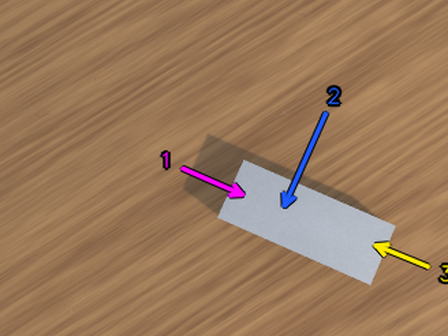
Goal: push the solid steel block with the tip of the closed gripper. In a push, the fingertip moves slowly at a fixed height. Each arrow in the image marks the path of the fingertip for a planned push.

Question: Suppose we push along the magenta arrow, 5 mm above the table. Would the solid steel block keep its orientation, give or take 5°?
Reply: Yes.
